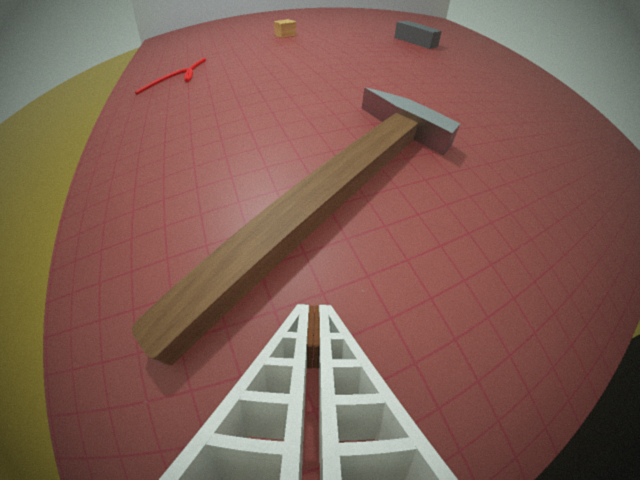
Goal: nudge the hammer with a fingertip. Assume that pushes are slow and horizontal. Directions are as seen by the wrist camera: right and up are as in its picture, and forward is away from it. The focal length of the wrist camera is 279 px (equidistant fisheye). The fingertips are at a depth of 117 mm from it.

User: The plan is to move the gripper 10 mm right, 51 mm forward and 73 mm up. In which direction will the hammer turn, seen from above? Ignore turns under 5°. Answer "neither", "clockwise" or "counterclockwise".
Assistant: clockwise

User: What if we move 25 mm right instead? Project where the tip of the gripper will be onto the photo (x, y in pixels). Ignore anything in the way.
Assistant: (370, 315)

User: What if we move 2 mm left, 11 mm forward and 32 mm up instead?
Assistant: (310, 240)

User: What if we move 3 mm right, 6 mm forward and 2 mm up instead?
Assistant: (320, 307)

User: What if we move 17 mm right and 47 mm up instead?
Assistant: (353, 205)
